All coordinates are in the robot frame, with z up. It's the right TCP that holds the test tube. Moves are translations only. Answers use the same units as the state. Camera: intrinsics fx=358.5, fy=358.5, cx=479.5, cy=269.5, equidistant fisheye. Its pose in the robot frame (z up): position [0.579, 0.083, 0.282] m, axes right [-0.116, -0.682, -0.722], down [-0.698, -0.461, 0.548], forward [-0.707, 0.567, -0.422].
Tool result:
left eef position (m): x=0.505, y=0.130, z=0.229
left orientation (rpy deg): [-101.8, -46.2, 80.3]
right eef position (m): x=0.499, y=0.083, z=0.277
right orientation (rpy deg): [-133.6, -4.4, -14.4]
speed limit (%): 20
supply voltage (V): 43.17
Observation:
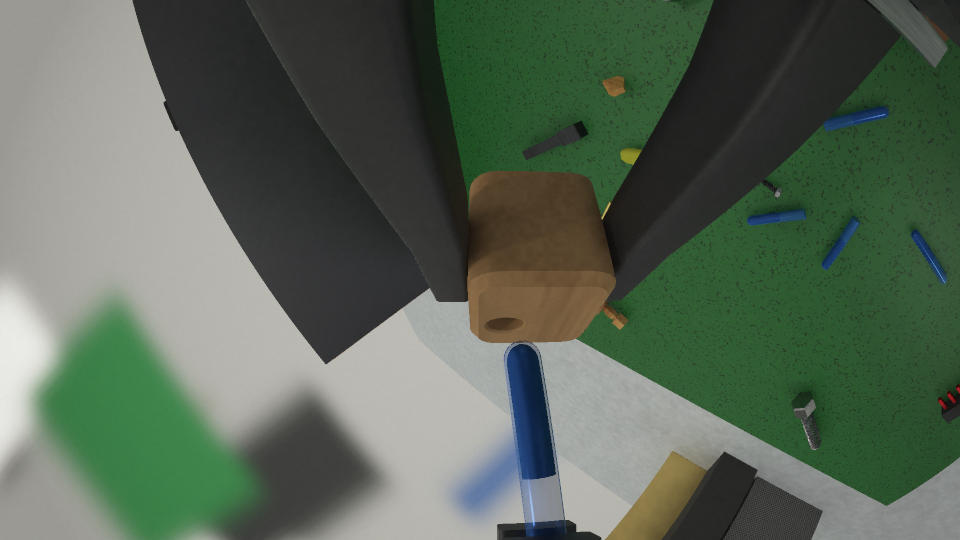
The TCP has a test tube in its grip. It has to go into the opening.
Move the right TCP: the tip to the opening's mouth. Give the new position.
x=0.488, y=0.094, z=0.271
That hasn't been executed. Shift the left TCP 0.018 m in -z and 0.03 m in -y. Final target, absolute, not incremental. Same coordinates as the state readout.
x=0.505, y=0.100, z=0.211
